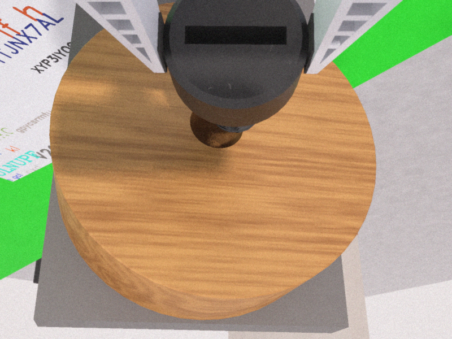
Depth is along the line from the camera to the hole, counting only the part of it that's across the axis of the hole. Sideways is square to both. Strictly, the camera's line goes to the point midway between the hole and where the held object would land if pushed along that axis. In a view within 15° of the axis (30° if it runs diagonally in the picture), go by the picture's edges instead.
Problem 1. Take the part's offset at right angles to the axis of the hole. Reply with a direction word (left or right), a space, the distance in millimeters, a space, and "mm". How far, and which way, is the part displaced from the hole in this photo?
right 3.7 mm

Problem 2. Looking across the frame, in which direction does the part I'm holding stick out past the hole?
To the right.

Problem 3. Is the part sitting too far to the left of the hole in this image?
No

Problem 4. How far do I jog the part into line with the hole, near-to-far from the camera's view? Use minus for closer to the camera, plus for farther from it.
-1.5 mm

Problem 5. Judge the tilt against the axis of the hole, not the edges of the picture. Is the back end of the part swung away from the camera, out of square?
No

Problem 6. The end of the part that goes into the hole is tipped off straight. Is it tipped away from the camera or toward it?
away

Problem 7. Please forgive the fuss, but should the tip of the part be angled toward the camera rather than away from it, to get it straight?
Yes

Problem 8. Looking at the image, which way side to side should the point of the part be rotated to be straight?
Left
